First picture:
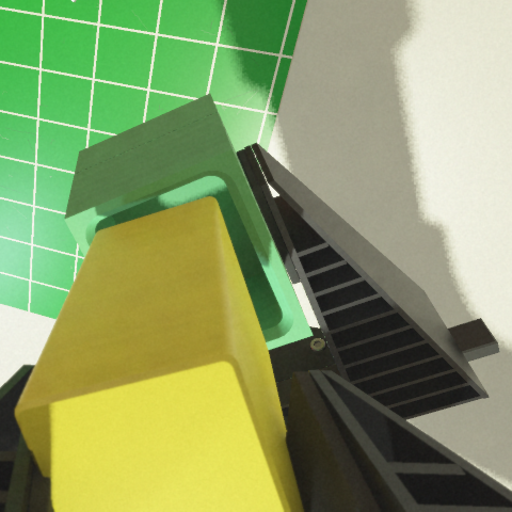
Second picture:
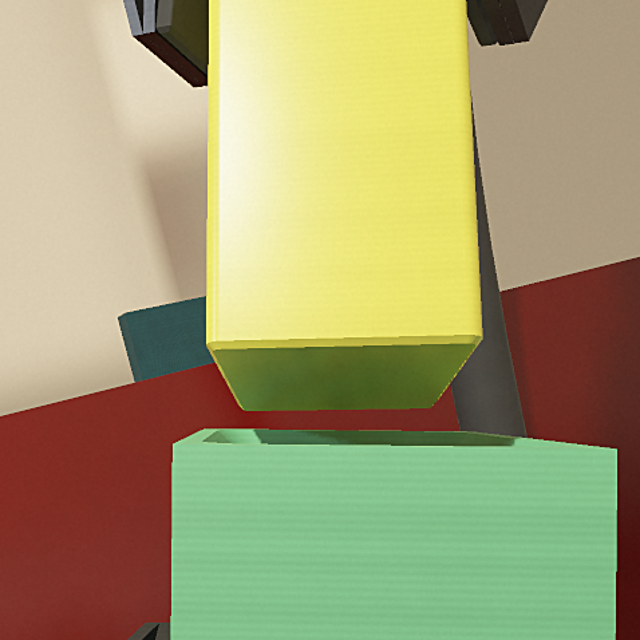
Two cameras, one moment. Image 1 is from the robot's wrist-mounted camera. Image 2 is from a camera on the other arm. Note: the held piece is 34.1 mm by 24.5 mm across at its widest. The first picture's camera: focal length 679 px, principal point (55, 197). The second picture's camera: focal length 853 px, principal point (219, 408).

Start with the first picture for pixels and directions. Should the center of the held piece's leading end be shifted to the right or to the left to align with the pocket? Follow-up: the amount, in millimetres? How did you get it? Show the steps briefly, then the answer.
Leading end at (181, 292), pocket at (190, 278)
Gap along the axis ≈ 5.6 mm
Pushed straight in, it lands at (179, 278)
Its miss has a component of 11.0 px to the left
Scale that way ≈ 4.99 px/mm
Offset = 11.0 / 4.99 = 2.2 mm
Answer: 2.2 mm right
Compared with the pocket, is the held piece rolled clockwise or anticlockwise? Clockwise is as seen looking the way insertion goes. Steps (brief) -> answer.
Across its leading end, its midline runs from (125, 308) to (239, 276)
Matched to the pocket, that would run from (127, 312) to (238, 272)
So it's rolled about 5° clockwise
Answer: clockwise
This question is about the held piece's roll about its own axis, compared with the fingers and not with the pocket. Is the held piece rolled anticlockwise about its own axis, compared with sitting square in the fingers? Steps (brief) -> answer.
Across its leading end, its midline runs from (125, 308) to (239, 276)
Square in the fingers, that would run from (121, 288) to (242, 296)
So it's rolled about 21° anticlockwise
Answer: yes
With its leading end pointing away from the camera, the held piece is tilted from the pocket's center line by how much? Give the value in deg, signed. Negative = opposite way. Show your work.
If it were straight, the held piece would be seen about 31° from end-on
It's seen about 22° from end-on
Its tail end leans 31 - 22 = 9° nearer to the camera, so its leading end points further from the camera
Answer: 9
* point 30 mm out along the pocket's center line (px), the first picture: (204, 371)
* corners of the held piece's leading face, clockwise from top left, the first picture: (97, 233), (212, 197), (265, 352), (152, 379)
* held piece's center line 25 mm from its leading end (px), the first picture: (178, 351)
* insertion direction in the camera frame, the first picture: [0.11, -0.40, 0.91]
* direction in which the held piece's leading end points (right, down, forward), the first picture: [0.19, -0.25, 0.95]
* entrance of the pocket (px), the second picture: (358, 436)
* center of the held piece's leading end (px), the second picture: (338, 383)
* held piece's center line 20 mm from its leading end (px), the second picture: (335, 207)
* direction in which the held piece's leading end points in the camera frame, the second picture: [-0.01, 0.98, -0.17]
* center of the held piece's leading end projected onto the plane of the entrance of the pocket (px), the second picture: (338, 435)
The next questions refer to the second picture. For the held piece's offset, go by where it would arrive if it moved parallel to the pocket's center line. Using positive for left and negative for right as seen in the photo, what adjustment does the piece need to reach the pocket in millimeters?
-2.1 mm
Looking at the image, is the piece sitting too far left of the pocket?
Yes
